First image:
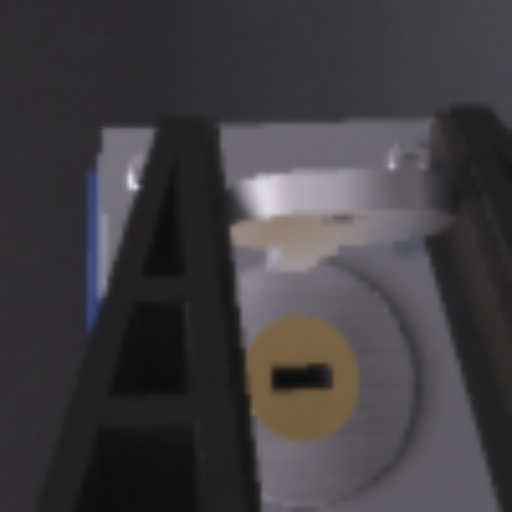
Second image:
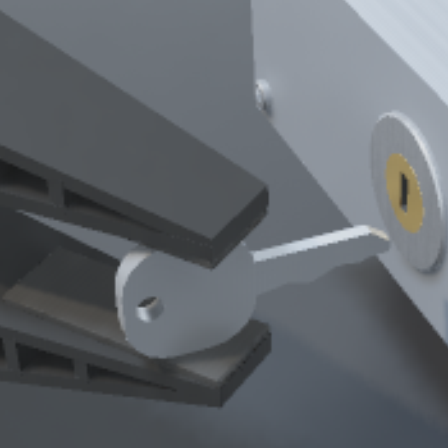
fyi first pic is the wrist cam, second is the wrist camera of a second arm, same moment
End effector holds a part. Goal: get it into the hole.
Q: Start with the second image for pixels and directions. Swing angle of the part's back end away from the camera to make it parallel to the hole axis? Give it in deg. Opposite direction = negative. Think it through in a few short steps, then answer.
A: Leading end at (386, 241)
30 mm back along its center line: (188, 291)
If it were straight, that would be at (190, 299)
The difference has a component of 0.4 px away from the camera
At about 1.68 px/mm, that's 0.4 / 1.68 = 0.2 mm
Its back end leans asin(0.2 / 30) = 0° that way
So: 0
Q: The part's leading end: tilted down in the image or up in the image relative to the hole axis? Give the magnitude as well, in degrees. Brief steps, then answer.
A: Leading end at (386, 241)
30 mm back along its center line: (188, 291)
If it were straight, that would be at (190, 299)
The difference has a component of 7.9 px up in the image
At about 7.31 px/mm, that's 7.9 / 7.31 = 1.1 mm
Its back end leans asin(1.1 / 30) = 2° that way, so its leading end points down in the image
So: 2 degrees down
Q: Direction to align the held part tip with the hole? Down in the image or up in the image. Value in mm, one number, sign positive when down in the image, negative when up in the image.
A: -6.1
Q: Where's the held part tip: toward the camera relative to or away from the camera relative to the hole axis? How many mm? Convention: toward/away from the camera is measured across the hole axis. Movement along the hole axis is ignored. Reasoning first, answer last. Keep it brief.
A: Leading end at (386, 241), hole at (404, 193)
Gap along the axis ≈ 8.1 mm
Pushed straight in, it lands at (437, 226)
Its miss has a component of 22.9 px toward the camera
Scale that way ≈ 2.68 px/mm
Offset = 22.9 / 2.68 = 8.5 mm
So: 8.5 mm toward
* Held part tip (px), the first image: (296, 260)
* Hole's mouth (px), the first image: (301, 377)
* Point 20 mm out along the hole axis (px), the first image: (329, 355)
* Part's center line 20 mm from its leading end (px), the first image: (320, 229)
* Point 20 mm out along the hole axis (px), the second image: (281, 228)
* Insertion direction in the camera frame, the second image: [0.92, -0.29, 0.28]
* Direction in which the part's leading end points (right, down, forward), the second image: [0.93, -0.26, 0.27]
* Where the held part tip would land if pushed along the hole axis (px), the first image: (286, 273)
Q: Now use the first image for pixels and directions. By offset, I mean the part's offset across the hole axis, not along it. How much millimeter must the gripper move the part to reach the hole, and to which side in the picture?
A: 1.3 mm to the right
